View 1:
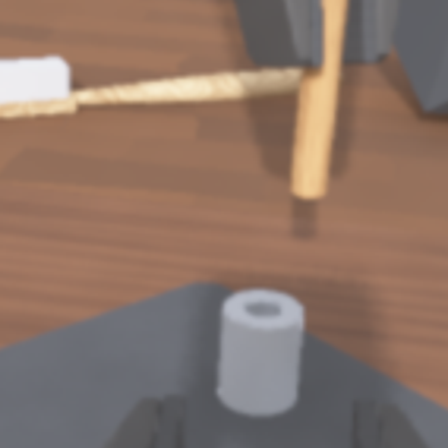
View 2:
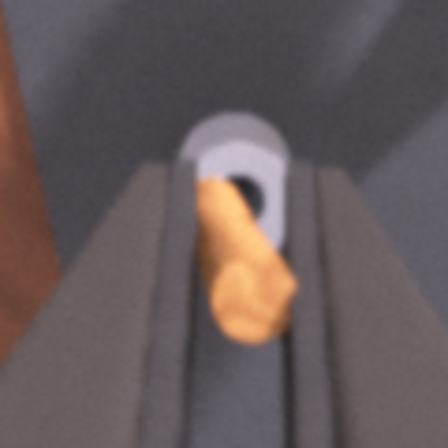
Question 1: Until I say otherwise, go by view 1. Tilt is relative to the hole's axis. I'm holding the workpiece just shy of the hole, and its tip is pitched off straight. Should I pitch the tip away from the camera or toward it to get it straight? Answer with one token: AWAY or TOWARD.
TOWARD
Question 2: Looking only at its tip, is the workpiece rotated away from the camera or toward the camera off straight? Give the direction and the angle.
Away from the camera, 7°
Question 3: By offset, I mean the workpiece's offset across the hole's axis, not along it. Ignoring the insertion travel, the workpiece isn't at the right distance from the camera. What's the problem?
It's too close to the camera.
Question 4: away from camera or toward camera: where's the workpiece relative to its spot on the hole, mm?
toward camera, 2.9 mm
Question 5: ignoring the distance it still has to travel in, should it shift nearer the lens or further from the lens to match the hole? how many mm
further from the lens, 2.9 mm
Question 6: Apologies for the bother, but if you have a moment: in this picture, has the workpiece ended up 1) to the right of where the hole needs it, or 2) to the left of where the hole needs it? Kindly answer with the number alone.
1
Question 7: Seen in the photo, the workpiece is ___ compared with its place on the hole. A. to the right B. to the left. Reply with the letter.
A
